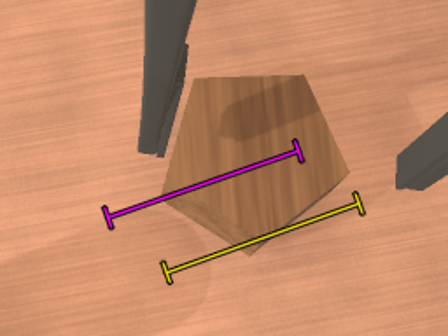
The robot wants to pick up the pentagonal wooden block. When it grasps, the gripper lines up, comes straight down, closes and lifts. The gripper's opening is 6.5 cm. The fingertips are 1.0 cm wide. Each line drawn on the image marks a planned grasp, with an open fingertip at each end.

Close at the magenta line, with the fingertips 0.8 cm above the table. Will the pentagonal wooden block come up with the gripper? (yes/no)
no
